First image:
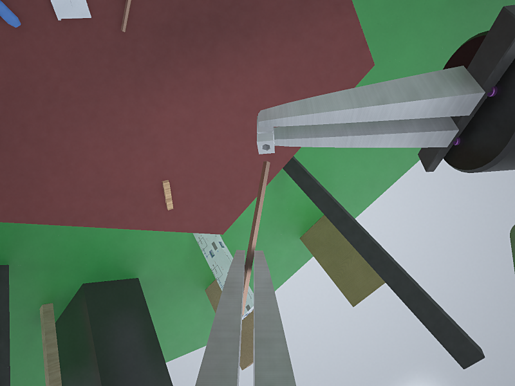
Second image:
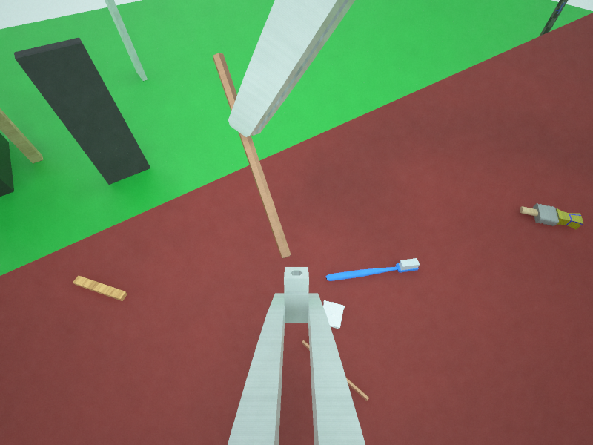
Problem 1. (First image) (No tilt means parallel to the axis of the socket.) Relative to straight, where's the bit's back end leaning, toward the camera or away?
It's leaning away from the camera.
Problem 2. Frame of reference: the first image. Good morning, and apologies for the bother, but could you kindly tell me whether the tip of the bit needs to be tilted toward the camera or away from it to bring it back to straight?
Away
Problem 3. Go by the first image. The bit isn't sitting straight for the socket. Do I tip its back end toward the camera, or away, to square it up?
Toward
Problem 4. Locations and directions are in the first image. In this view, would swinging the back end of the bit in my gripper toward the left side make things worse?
Yes
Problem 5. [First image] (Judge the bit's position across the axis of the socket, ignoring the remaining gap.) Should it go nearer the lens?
Yes
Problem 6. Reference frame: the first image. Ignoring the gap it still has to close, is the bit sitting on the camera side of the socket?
No
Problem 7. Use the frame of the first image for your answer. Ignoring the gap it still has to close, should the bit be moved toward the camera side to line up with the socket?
Yes
